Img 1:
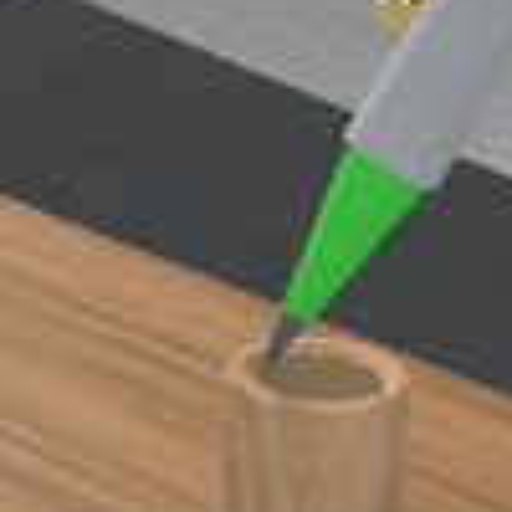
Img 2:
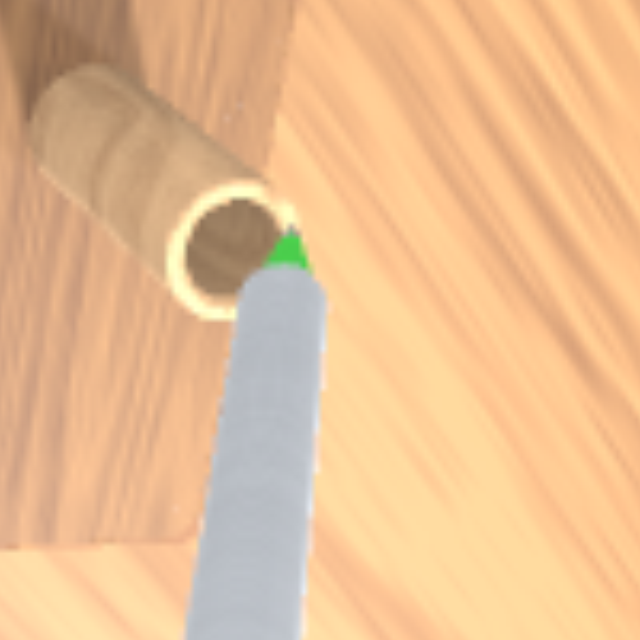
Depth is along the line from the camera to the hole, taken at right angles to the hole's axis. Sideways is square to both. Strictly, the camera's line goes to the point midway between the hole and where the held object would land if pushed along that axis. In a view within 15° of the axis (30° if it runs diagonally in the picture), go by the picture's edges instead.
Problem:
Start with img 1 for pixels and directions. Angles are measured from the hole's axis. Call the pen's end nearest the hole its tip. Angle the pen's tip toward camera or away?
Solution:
away
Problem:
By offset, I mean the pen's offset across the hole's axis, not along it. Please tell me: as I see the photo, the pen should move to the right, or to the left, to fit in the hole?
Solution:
To the right
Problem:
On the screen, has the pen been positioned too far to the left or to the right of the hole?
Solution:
It has been positioned too far to the left.
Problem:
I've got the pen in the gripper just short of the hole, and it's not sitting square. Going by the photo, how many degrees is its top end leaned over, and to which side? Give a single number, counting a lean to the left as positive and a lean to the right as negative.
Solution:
-27°
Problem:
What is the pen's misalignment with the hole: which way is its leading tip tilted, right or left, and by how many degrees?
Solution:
Left, 27 degrees
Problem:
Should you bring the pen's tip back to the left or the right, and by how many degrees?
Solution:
The right, 27°
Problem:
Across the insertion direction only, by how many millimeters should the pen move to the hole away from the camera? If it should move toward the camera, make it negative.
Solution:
+4.0 mm
